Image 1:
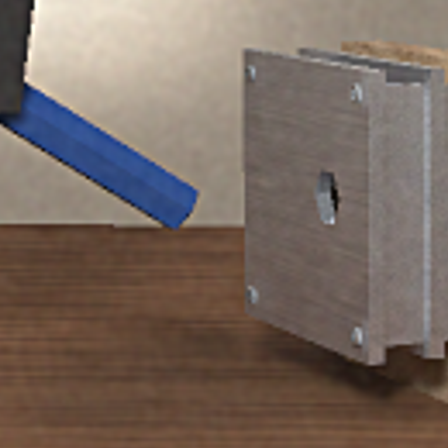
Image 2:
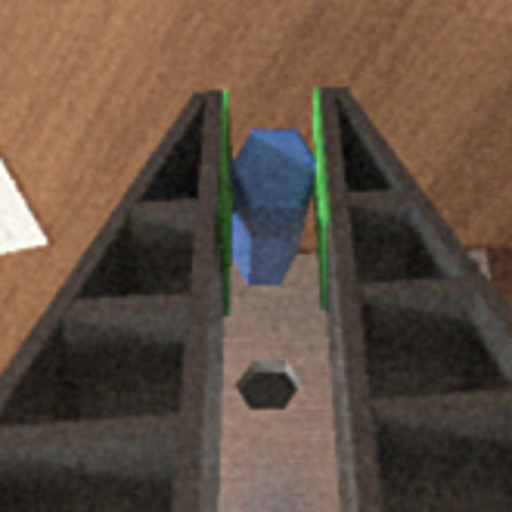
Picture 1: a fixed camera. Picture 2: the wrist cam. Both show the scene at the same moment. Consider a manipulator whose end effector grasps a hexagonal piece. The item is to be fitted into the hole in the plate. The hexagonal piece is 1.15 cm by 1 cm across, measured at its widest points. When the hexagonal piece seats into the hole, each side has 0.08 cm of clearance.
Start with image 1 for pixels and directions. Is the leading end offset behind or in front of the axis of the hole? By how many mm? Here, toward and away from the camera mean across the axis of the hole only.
0 mm

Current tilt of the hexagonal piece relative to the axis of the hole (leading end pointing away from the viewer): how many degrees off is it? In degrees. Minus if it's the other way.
1

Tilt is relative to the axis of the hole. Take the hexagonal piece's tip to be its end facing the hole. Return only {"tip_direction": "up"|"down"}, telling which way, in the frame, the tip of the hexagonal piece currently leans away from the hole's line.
{"tip_direction": "down"}

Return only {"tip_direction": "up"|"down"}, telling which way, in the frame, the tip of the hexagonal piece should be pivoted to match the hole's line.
{"tip_direction": "up"}

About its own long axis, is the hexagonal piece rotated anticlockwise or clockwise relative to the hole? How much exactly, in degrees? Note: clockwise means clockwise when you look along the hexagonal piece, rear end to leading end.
3° anticlockwise
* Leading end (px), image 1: [184, 210]
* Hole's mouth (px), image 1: [327, 196]
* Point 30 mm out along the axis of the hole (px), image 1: [203, 204]
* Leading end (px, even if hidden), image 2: [264, 258]
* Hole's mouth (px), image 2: [268, 384]
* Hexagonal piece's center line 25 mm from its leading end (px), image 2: [267, 229]
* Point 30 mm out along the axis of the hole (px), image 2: [265, 279]
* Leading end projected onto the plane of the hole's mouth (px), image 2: [268, 380]
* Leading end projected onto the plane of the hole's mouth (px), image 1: [327, 201]
